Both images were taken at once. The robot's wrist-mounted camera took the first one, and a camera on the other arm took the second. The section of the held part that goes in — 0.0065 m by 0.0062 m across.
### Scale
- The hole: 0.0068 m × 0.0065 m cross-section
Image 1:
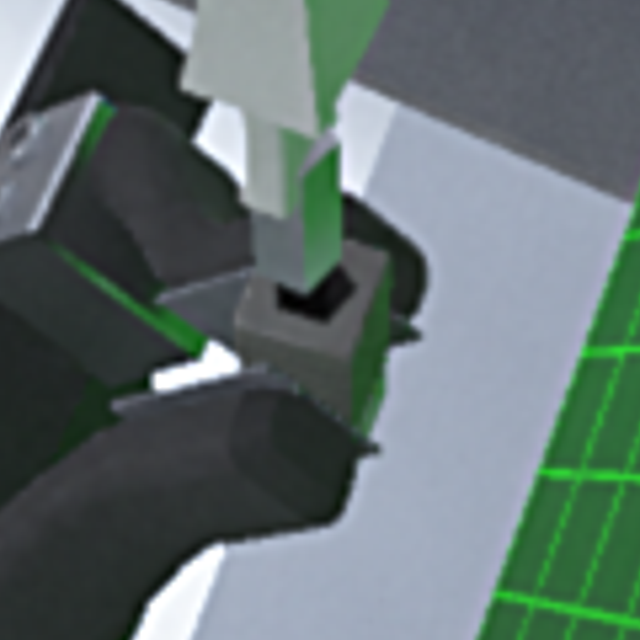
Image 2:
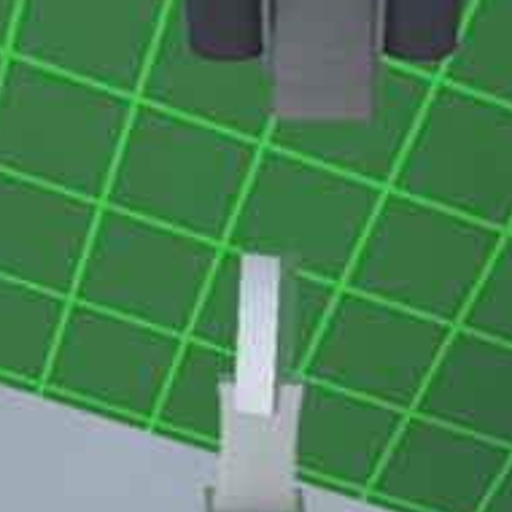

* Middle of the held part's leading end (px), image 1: (296, 254)
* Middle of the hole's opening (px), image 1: (313, 286)
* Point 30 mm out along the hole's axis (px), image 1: (310, 73)
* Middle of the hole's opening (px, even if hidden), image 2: (323, 114)
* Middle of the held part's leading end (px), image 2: (268, 250)
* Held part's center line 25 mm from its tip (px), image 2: (256, 466)
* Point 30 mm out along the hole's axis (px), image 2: (323, 386)
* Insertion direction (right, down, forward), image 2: [0.00, -0.98, -0.20]
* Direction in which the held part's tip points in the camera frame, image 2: [0.06, -0.98, -0.20]
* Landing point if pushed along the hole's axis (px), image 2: (267, 113)
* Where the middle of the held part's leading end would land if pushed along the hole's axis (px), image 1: (298, 351)
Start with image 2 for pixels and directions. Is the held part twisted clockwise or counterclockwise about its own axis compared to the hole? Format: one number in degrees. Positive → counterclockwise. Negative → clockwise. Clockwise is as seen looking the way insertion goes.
-5
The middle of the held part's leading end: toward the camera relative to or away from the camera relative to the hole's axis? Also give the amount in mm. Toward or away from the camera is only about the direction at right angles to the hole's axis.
Away, 1 mm
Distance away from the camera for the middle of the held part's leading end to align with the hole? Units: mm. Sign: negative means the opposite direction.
-1
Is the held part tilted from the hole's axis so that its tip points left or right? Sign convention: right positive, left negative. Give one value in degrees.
3
